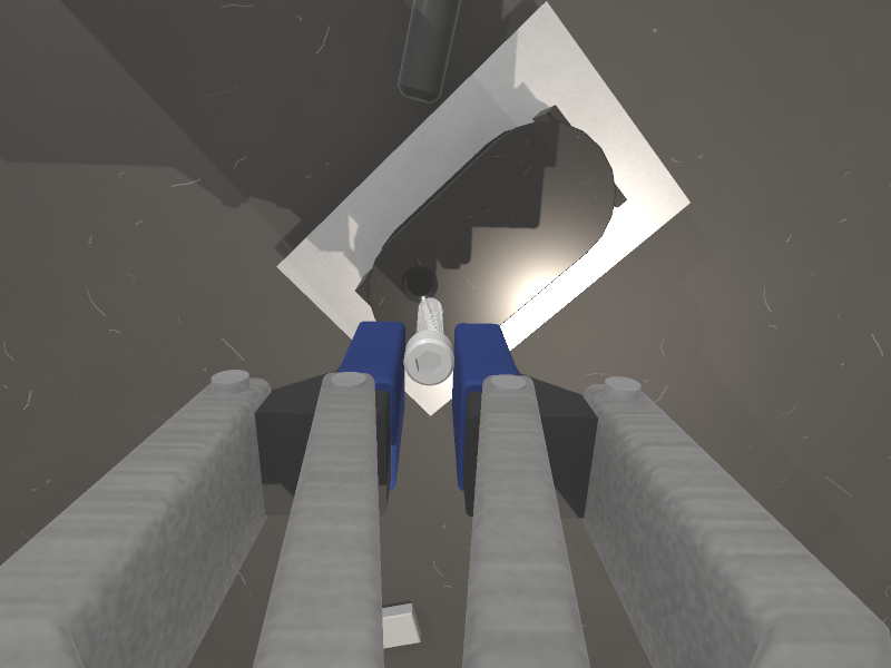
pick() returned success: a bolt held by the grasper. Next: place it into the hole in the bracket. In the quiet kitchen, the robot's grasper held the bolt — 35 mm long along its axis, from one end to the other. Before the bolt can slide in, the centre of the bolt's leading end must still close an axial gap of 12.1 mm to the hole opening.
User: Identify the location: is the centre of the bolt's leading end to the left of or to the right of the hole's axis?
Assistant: Right
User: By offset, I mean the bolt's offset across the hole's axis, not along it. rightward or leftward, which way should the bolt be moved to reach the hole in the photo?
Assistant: leftward
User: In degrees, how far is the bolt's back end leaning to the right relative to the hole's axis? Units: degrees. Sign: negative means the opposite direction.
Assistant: 0
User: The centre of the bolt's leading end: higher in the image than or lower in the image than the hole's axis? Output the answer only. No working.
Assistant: Lower
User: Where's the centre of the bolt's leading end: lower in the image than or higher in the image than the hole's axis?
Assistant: Lower
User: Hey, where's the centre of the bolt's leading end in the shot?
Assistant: (430, 308)
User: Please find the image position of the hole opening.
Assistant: (419, 284)
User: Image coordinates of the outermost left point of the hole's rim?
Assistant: (405, 284)
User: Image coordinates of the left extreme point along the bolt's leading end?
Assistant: (418, 309)
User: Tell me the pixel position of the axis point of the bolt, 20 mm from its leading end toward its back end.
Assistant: (429, 335)
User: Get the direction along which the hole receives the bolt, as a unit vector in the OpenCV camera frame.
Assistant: [-0.02, -0.33, 0.94]
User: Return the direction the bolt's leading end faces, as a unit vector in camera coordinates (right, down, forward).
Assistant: [-0.02, -0.33, 0.94]
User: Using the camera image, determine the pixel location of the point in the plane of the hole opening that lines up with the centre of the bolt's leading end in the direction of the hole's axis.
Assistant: (430, 296)
